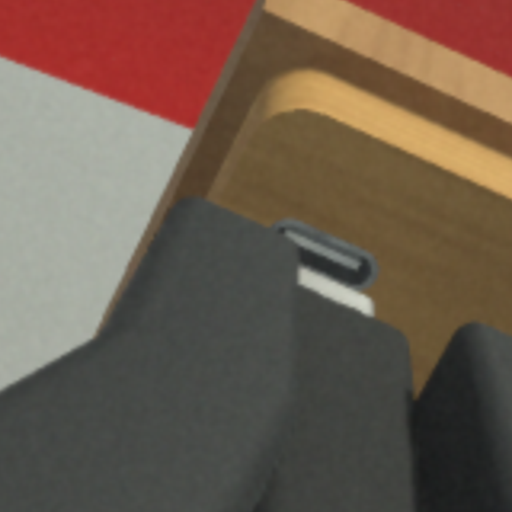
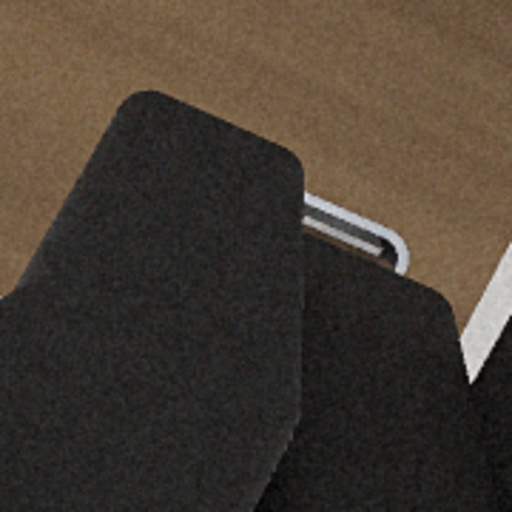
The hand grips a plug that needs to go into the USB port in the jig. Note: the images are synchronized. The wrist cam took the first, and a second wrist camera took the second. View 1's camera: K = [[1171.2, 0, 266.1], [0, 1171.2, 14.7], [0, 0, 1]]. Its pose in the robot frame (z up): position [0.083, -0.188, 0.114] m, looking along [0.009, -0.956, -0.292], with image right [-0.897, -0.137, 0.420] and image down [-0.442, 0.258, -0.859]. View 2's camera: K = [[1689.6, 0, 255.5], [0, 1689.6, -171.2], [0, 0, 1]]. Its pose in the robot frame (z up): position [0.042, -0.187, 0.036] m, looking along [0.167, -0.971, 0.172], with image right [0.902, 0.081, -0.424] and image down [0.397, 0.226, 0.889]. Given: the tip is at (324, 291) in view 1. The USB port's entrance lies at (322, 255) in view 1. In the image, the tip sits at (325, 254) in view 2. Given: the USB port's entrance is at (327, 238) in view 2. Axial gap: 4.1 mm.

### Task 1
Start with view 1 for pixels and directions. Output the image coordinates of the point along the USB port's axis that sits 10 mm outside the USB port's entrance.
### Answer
(320, 322)
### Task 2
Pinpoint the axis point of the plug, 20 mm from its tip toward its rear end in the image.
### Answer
(322, 460)
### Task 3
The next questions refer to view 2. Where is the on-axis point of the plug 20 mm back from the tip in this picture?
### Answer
(344, 458)
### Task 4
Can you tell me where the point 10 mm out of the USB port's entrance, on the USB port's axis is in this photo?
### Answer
(335, 321)
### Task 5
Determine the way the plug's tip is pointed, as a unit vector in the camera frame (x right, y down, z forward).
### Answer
[0.00, -0.19, 0.98]
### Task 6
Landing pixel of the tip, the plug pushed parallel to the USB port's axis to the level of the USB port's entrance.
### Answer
(323, 223)
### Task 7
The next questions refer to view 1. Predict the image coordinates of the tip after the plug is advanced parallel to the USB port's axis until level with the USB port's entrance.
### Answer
(325, 265)
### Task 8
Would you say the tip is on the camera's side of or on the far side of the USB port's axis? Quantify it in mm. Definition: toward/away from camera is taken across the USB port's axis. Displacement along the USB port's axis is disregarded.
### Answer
far side, 1 mm
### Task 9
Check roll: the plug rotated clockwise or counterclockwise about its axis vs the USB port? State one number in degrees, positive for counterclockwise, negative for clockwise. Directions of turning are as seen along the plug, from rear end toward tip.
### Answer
-0.1
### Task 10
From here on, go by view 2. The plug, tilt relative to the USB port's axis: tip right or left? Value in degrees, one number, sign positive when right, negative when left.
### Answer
0.0
